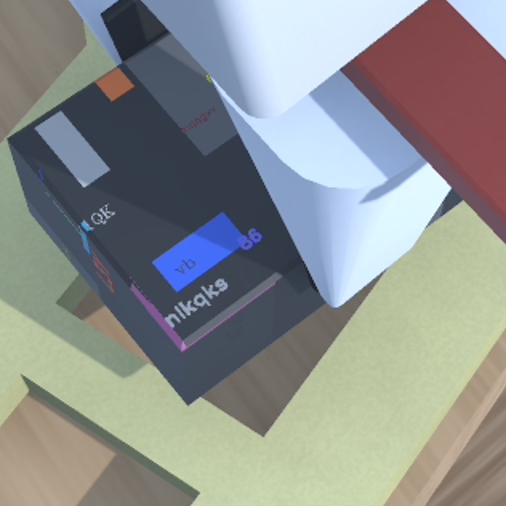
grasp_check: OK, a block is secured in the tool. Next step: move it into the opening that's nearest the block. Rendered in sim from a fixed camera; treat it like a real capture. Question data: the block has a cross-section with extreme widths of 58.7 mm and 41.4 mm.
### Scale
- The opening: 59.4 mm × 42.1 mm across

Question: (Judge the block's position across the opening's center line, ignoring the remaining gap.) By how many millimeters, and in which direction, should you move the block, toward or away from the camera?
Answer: 0.8 mm toward the camera

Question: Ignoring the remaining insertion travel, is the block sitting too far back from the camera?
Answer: Yes.

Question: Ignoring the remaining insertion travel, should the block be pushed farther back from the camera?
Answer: No.

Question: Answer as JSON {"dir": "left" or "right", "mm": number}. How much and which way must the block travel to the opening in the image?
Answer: {"dir": "right", "mm": 0.9}

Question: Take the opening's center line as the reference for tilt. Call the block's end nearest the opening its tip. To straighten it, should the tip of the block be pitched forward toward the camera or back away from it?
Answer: The tip should be pitched forward toward the camera.

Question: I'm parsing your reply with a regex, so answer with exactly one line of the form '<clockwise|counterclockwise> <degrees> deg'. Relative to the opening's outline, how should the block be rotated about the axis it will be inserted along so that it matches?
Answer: counterclockwise 16 deg

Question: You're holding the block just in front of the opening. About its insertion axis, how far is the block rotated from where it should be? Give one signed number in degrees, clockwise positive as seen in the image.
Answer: +16°

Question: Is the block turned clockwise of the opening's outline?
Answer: Yes.

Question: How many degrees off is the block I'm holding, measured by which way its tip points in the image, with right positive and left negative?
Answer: -4°

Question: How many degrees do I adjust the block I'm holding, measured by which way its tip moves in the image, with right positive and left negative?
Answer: 4°

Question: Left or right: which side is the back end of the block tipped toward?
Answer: Right
